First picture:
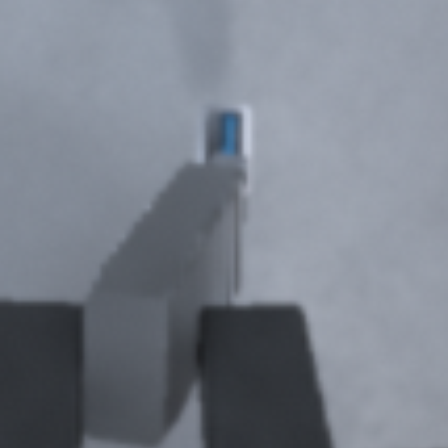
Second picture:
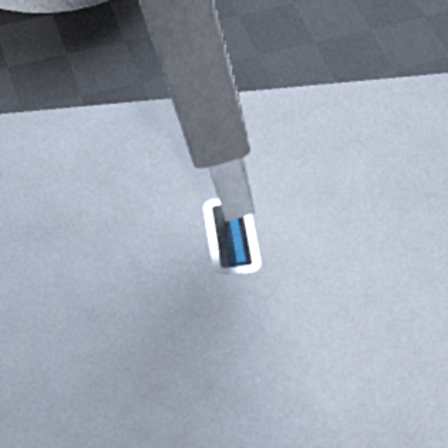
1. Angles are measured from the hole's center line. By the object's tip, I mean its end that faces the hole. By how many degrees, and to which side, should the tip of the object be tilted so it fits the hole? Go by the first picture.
11.8° to the left
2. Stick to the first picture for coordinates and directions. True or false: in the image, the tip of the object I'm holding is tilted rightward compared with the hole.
True
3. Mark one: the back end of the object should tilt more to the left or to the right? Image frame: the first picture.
right
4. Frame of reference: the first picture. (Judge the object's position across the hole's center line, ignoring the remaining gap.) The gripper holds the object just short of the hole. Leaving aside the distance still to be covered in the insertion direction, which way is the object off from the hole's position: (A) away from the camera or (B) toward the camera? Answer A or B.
A
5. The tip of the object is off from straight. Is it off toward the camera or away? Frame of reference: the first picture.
away
